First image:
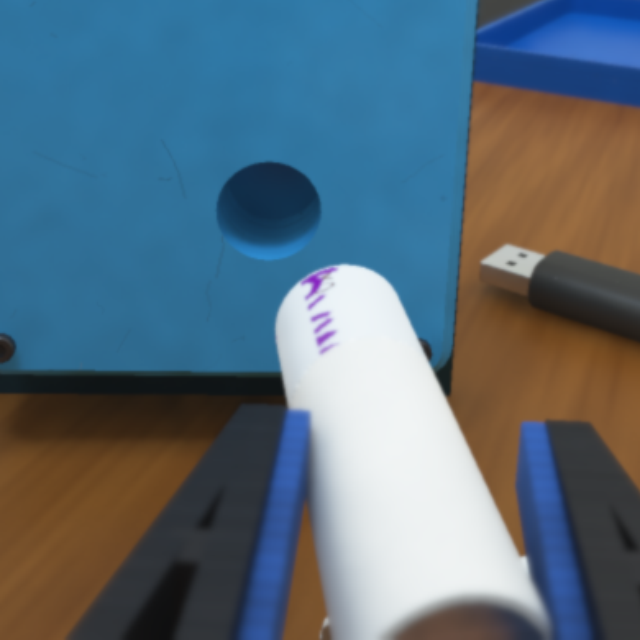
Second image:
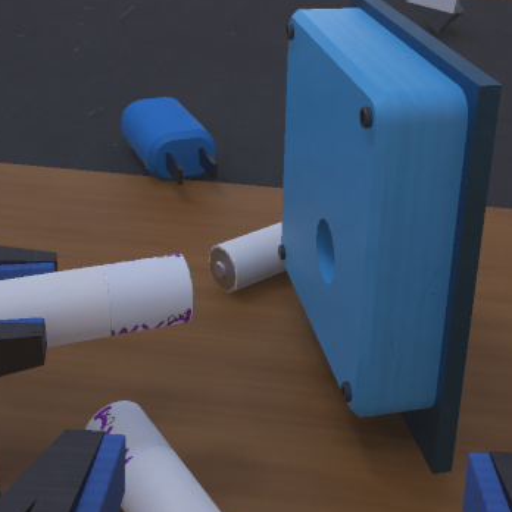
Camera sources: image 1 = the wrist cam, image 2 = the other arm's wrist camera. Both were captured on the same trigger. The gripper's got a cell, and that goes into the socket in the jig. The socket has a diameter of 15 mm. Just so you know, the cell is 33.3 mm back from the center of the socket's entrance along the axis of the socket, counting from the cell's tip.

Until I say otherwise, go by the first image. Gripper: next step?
Tilt the cell's back end 8° left, pivoting on its tip. Shift the cell 9.7 mm left. Then slide it straight in.
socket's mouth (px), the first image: (268, 211)
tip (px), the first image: (339, 323)
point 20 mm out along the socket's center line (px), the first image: (259, 271)
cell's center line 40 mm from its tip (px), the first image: (421, 579)
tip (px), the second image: (185, 287)
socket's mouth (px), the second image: (325, 250)
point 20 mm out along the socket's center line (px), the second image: (239, 258)
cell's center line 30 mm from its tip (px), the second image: (37, 311)
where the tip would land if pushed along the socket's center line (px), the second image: (337, 272)
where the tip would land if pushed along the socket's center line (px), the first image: (337, 211)
